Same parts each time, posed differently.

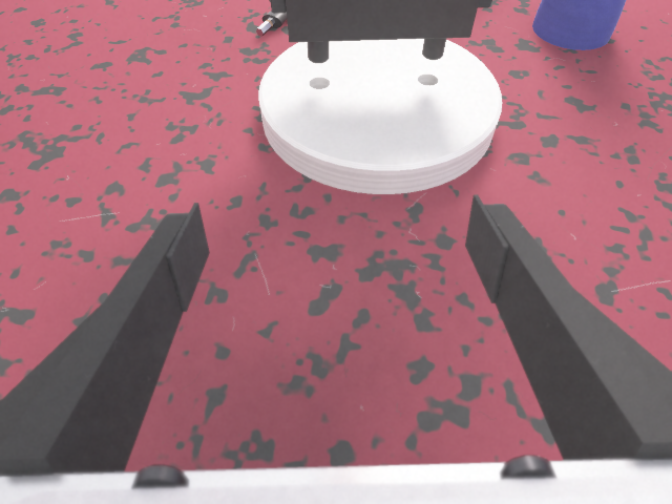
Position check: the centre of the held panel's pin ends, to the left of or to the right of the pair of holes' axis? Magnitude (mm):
0.0 mm
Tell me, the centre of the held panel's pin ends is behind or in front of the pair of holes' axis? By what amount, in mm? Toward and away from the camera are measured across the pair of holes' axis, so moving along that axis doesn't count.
0.0 mm
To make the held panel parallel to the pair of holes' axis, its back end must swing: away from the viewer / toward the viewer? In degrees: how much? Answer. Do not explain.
0°
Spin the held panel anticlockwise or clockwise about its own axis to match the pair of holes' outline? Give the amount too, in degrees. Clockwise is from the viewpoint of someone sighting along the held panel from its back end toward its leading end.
0°

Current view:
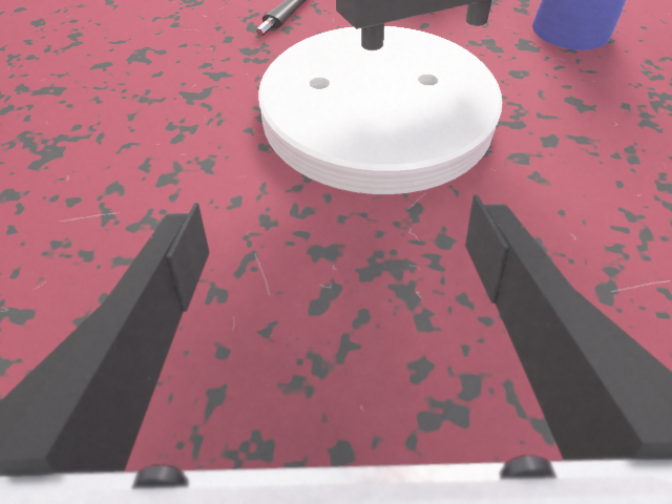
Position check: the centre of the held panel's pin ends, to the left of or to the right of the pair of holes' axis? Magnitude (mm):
18.3 mm right
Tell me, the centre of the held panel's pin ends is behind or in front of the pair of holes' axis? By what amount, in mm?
4.2 mm behind
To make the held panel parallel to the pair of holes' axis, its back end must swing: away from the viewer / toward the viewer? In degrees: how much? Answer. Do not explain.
4° toward
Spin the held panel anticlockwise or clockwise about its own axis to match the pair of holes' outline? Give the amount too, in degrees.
20° clockwise

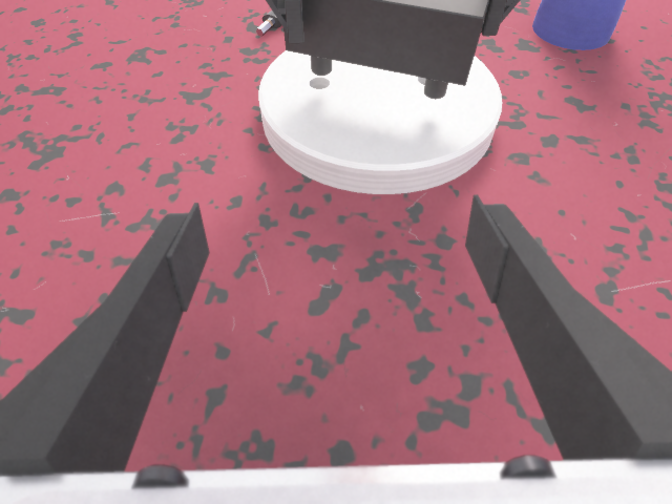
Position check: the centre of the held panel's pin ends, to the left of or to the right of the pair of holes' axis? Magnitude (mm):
1.1 mm right
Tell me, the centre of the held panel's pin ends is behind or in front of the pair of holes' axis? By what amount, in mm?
11.8 mm in front
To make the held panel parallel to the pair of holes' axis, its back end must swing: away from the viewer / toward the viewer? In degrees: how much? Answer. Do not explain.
3° away
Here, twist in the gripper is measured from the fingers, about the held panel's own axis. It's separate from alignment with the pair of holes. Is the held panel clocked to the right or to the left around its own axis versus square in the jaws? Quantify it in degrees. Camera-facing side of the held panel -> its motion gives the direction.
22° left
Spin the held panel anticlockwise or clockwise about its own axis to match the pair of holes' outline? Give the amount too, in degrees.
22° anticlockwise
